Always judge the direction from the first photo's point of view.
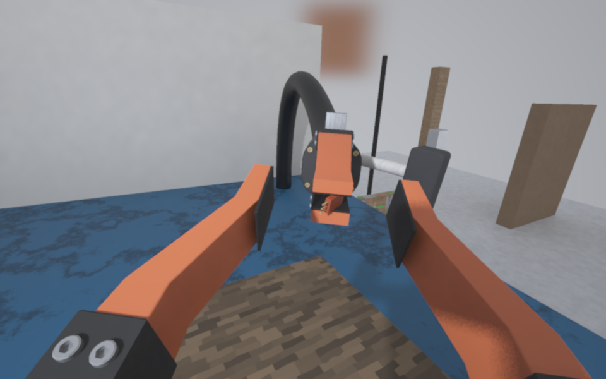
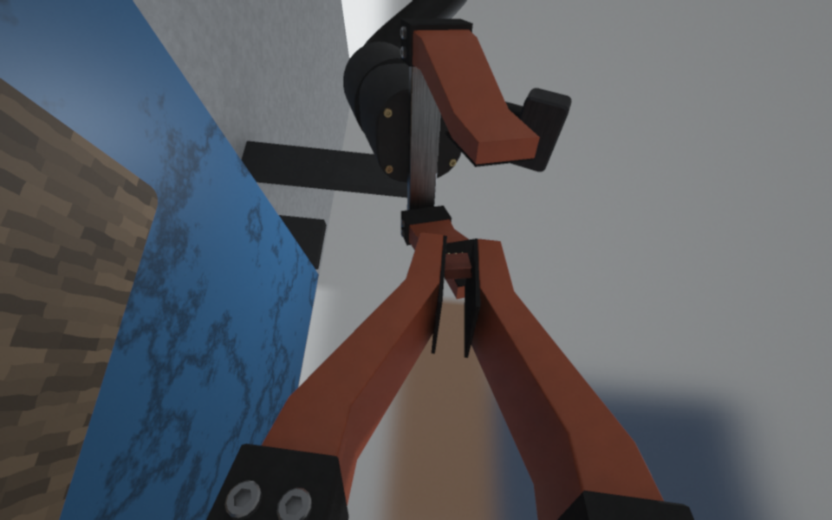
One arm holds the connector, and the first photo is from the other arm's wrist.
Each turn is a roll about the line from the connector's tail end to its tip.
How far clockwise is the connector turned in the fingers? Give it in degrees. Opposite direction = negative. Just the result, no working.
10
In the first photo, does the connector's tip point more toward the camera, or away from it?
Toward
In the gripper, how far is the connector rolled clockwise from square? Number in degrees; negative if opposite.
10
